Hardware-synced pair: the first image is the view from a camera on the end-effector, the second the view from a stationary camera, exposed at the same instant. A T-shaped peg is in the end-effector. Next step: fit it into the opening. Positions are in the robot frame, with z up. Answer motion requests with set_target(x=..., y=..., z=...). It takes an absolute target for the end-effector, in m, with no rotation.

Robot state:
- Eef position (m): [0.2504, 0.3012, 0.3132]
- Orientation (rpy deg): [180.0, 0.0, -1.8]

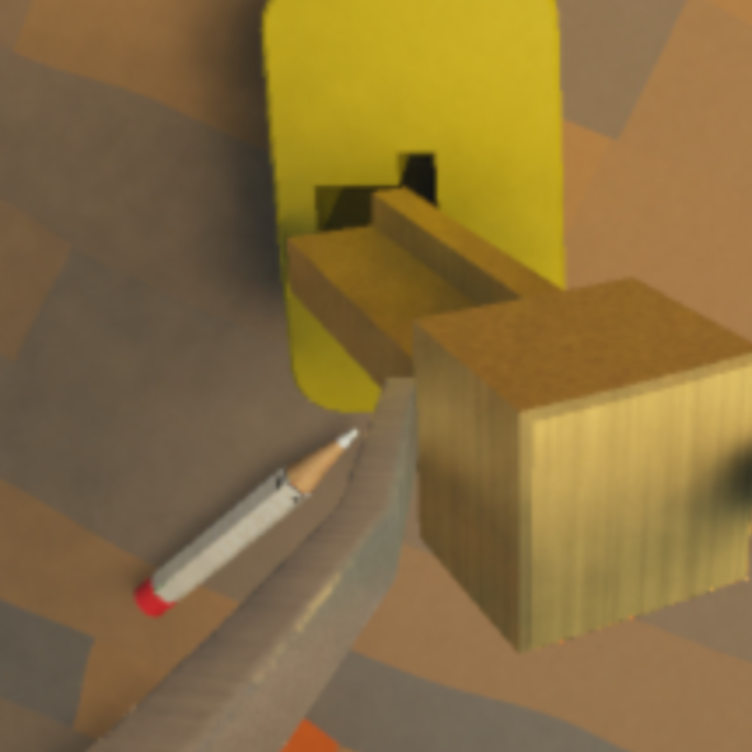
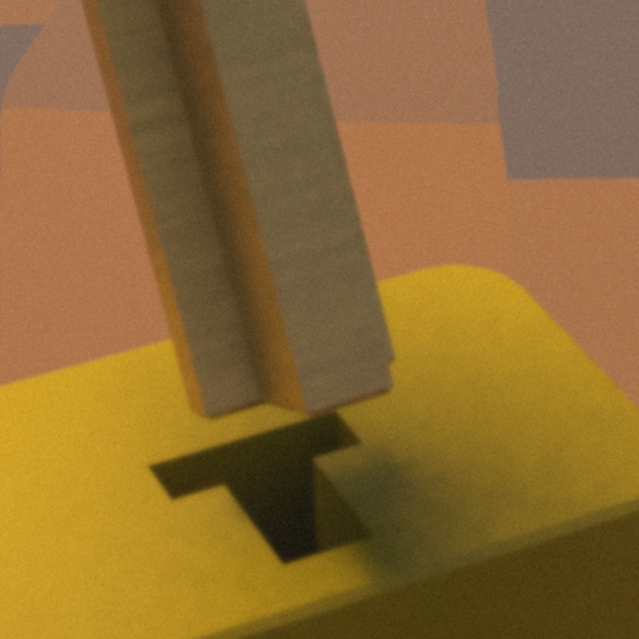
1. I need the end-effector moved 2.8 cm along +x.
set_target(x=0.2784, y=0.3012, z=0.3132)
